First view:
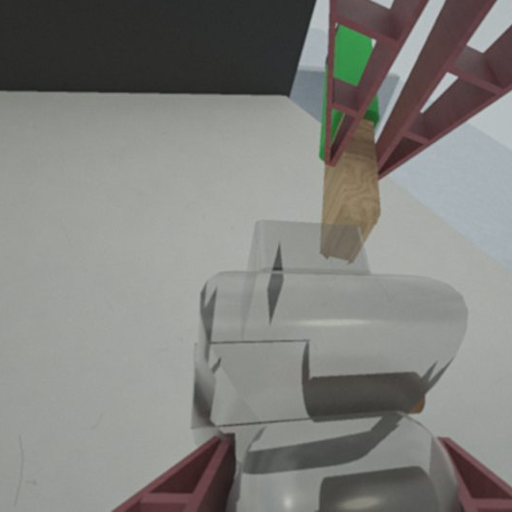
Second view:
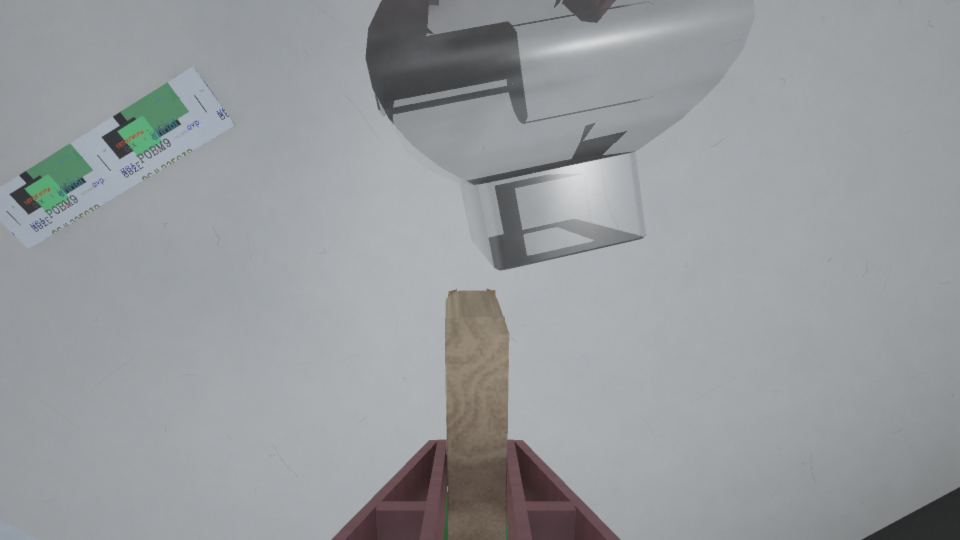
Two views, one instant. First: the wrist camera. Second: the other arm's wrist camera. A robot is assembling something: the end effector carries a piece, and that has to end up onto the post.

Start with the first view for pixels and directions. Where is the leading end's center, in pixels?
x=295, y=267
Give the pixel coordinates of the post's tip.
x=348, y=240
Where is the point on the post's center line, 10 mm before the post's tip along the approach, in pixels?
x=349, y=273
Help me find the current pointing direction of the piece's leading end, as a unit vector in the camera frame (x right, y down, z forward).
[-0.16, -0.77, 0.61]
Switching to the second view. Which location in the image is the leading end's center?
x=544, y=239
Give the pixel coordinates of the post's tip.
x=474, y=302
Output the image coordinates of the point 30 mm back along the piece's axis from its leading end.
x=510, y=43
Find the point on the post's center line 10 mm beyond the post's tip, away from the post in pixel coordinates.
x=473, y=240
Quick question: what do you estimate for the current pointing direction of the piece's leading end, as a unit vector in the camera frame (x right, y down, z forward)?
[0.20, 0.96, 0.20]
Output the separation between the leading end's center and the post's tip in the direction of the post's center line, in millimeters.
10 mm
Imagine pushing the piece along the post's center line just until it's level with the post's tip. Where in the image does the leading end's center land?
x=542, y=296
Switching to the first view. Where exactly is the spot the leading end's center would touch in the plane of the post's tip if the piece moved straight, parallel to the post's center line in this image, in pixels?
x=299, y=235
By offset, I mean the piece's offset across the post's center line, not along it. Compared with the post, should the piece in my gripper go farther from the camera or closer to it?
It should go farther from the camera.
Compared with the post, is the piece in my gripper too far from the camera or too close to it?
It's too close to the camera.
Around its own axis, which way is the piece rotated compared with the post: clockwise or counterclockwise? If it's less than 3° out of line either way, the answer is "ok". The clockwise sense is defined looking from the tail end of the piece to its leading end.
counterclockwise
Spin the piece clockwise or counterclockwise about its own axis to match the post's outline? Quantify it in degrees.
clockwise, 4°
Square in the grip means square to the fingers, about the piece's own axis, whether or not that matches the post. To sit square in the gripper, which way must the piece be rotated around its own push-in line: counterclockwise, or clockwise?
It must be rotated counterclockwise, by 15 degrees.
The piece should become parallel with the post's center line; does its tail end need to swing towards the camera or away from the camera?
towards
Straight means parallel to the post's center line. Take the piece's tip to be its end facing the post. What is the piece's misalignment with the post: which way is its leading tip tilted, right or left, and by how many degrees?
Left, 10 degrees
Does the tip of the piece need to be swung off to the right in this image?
Yes.
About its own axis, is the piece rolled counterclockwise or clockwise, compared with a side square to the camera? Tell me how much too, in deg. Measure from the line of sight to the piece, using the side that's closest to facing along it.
clockwise, 16°
